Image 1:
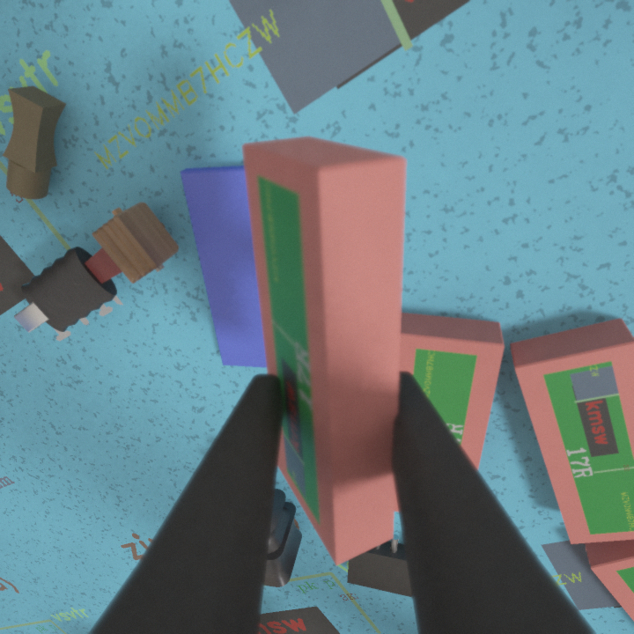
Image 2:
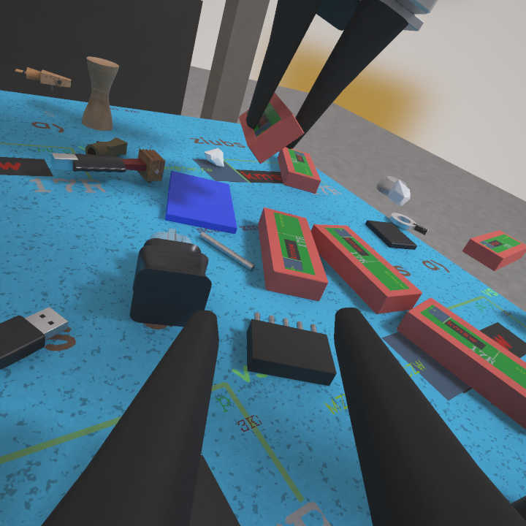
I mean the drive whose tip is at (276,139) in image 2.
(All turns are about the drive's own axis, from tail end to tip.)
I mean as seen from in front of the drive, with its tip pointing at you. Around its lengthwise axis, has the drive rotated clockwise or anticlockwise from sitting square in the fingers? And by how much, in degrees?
27.0° clockwise
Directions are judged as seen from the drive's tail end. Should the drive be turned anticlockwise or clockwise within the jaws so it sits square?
clockwise
